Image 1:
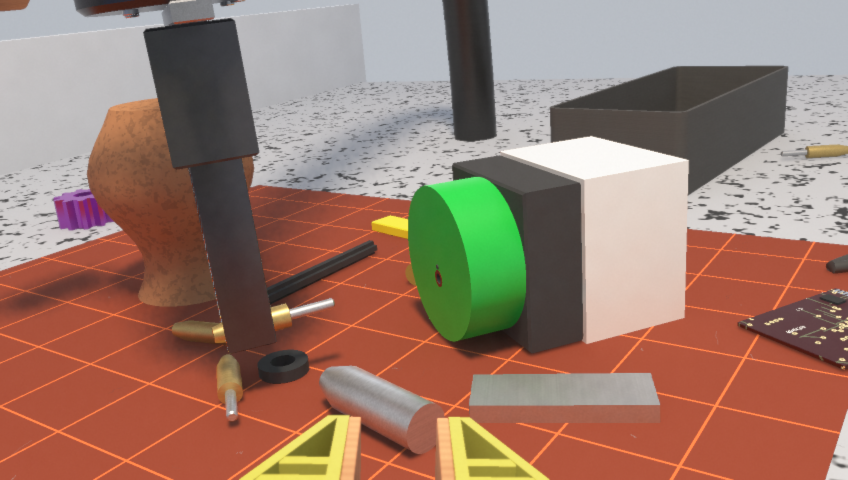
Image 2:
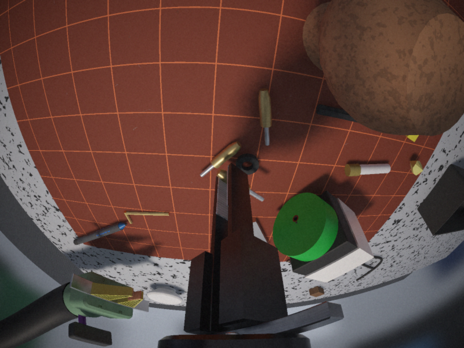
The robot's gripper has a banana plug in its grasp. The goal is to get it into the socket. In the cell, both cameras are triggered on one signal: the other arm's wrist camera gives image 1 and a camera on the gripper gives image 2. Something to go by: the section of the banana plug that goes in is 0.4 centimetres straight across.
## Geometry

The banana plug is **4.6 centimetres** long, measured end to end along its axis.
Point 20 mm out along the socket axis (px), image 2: x=282, y=210
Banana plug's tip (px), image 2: x=263, y=199
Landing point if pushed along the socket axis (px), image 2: x=295, y=218
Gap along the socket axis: 44.1 mm
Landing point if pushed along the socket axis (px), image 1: x=438, y=279
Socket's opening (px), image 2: x=295, y=218
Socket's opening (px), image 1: x=438, y=278
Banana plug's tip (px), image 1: x=333, y=302
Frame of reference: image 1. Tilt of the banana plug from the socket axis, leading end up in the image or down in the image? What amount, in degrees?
3° up
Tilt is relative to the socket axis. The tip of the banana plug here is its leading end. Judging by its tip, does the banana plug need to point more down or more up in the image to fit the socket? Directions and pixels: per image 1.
down
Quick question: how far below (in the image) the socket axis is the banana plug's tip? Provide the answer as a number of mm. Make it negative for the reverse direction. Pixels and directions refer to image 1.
0.5
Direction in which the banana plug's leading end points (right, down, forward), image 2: [0.78, 0.50, 0.37]
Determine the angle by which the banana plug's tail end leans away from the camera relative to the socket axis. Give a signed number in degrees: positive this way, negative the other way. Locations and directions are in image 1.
1
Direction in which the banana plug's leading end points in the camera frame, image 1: [0.91, -0.23, 0.33]
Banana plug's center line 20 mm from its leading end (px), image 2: x=245, y=188
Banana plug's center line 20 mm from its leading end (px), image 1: x=283, y=316
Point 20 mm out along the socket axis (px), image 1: x=392, y=288
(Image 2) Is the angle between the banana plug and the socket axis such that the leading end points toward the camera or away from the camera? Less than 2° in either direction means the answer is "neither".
Toward
